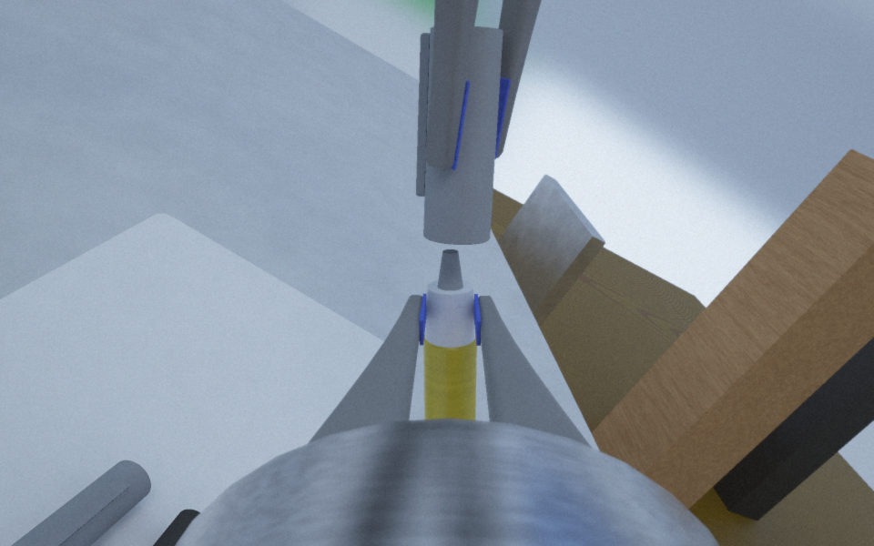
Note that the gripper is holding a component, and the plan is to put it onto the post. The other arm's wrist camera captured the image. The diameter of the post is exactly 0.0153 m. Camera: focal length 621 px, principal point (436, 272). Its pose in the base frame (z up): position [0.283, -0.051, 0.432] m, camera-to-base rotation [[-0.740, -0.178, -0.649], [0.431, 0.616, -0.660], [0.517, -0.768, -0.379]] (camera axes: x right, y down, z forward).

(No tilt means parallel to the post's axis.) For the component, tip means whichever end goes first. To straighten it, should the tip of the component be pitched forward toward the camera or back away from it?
The tip should be pitched back away from the camera.
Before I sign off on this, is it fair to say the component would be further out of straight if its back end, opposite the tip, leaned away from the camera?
Yes
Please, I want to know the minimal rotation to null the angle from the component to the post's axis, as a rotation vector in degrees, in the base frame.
[-1, 3, 2]
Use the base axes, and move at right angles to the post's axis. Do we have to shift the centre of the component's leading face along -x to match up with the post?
yes
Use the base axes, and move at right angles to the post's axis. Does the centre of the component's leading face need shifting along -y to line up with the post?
yes
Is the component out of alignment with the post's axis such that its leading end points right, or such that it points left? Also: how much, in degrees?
left, 2°
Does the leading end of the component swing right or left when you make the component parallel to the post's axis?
right
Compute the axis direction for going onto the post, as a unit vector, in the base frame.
[-0.38, 0.37, -0.85]
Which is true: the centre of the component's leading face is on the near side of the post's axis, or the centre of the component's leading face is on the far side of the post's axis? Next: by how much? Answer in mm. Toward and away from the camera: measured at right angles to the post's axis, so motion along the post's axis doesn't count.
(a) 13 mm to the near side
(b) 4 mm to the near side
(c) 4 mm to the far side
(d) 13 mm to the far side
b
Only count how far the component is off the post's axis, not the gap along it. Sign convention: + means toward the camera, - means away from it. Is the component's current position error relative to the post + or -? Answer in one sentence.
The error is +.
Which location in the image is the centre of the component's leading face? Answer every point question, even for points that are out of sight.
(456, 237)
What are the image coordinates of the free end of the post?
(450, 251)
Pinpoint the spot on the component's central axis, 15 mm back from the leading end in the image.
(459, 184)
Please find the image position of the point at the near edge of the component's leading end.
(456, 245)
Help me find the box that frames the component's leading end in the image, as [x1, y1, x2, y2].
[423, 230, 489, 245]
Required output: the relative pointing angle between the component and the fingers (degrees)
11°
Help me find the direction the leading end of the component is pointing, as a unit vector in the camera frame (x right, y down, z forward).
[-0.04, 0.96, 0.27]
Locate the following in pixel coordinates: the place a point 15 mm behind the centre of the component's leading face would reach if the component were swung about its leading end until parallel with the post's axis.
(457, 184)
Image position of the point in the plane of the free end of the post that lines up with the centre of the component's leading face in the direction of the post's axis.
(456, 255)
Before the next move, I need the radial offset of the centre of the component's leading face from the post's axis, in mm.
5 mm
